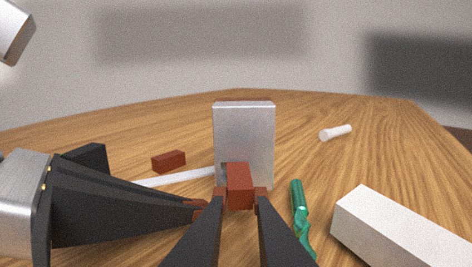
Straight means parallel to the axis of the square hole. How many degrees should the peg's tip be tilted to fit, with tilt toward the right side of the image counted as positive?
4.7°
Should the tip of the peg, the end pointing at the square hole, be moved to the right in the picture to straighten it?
Yes
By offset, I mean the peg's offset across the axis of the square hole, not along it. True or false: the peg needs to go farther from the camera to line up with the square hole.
True
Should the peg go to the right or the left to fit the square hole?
It should go to the left.
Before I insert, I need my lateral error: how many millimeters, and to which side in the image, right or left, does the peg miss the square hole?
4.0 mm, right
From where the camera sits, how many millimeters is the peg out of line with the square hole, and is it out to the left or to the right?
4.0 mm, to the right
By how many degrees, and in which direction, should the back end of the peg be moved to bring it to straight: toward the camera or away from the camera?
5.9°, toward the camera
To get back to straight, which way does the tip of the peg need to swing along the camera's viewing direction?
Away from the camera
